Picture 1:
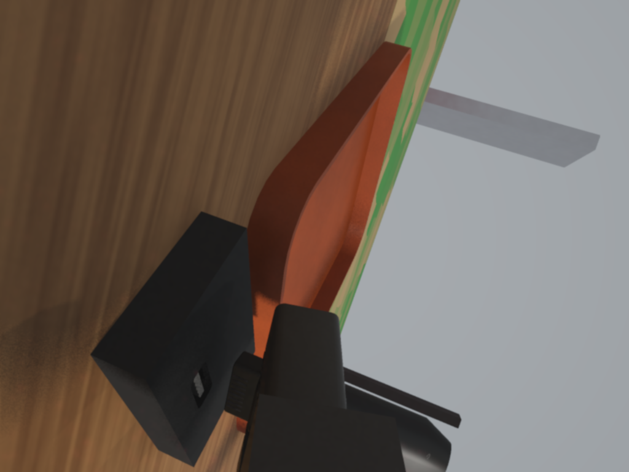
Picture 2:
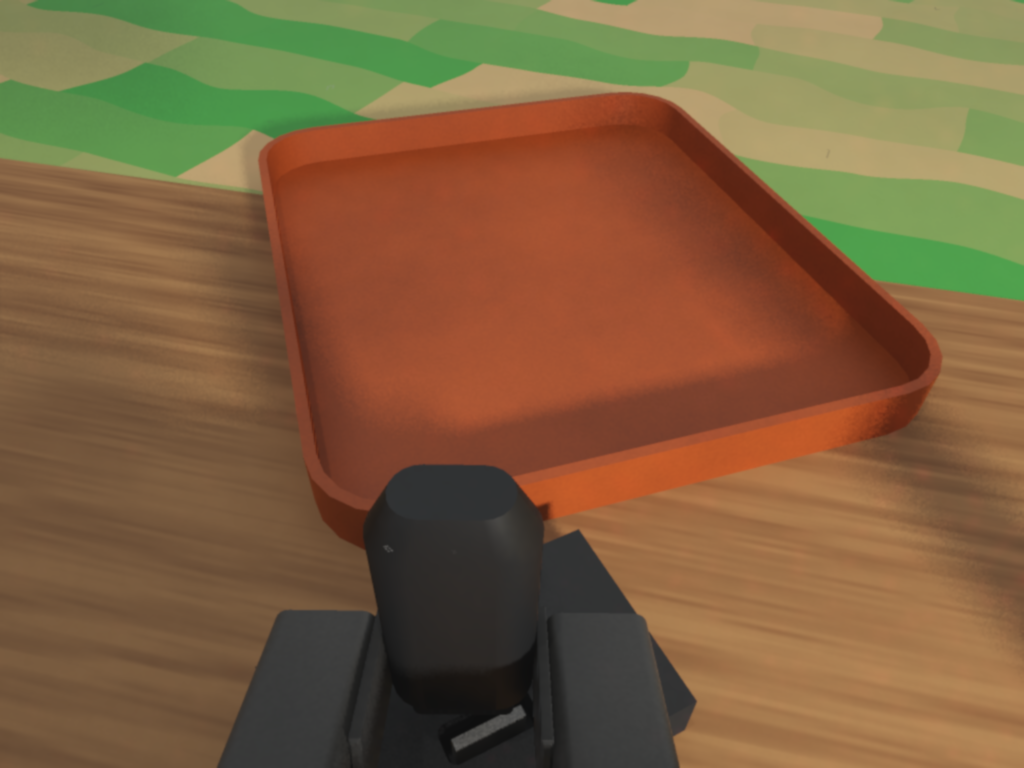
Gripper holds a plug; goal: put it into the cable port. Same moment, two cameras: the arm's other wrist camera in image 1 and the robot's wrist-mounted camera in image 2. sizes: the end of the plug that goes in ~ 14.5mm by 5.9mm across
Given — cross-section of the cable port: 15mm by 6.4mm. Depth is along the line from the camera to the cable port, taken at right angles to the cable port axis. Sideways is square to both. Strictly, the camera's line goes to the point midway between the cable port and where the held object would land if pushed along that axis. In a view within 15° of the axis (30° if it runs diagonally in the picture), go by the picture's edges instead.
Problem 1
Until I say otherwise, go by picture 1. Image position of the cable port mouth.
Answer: (202, 385)
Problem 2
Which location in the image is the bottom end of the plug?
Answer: (234, 380)
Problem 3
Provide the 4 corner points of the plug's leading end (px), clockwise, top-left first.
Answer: (245, 348), (234, 396), (222, 413), (233, 363)
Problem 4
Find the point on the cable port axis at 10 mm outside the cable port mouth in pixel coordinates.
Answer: (241, 403)
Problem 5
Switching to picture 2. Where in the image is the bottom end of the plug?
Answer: (464, 694)
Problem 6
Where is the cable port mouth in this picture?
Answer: (489, 725)
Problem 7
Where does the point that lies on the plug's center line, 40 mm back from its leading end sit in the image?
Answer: (454, 531)
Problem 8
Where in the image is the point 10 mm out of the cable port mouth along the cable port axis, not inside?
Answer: (488, 695)
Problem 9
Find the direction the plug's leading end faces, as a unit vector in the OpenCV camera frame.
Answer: [-0.02, 0.72, 0.69]
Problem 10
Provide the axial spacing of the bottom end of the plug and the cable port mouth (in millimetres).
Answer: 6.6 mm
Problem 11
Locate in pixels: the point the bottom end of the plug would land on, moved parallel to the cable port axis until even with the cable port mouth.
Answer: (465, 714)
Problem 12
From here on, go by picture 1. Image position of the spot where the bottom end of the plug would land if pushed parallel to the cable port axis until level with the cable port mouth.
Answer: (207, 369)
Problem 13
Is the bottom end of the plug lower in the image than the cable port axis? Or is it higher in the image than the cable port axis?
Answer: Higher
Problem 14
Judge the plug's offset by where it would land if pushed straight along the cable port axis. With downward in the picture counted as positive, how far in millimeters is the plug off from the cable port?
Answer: -3.7 mm
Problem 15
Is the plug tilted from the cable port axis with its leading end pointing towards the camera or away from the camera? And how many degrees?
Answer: 0.0°
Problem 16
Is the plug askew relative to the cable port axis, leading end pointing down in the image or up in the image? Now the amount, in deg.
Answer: 0.0°
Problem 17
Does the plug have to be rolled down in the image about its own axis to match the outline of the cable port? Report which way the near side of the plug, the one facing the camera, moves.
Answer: Yes
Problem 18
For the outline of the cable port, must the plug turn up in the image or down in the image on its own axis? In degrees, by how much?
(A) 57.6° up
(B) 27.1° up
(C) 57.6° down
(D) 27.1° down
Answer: D
